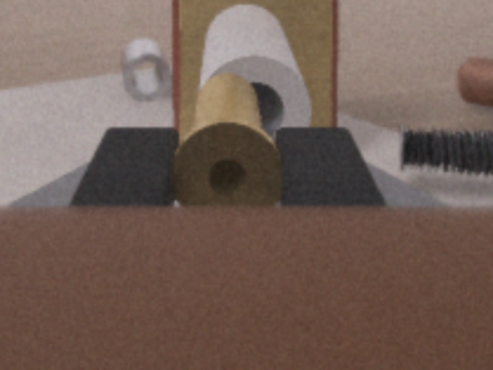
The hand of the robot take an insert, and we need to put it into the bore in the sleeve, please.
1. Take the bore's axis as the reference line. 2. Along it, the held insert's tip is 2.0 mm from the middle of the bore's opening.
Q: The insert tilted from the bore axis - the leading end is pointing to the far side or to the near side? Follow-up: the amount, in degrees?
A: Far side, 1°
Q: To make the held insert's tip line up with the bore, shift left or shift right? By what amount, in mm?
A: Right, 4.0 mm
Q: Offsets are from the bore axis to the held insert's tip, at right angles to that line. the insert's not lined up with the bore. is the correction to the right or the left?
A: to the right
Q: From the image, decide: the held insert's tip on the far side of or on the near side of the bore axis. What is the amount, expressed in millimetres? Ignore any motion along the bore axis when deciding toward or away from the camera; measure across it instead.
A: Near side, 2.2 mm
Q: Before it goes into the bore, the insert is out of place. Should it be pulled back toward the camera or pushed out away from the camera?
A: Pushed out
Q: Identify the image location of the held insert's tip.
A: (227, 103)
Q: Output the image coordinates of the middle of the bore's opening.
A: (253, 111)
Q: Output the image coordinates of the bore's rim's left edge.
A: (223, 113)
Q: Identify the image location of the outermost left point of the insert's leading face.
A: (197, 105)
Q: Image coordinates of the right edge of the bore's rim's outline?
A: (284, 110)
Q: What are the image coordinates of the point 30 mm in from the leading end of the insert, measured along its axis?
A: (227, 166)
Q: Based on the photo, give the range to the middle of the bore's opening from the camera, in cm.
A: 12.7 cm
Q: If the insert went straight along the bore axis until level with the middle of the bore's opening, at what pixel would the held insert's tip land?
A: (227, 99)
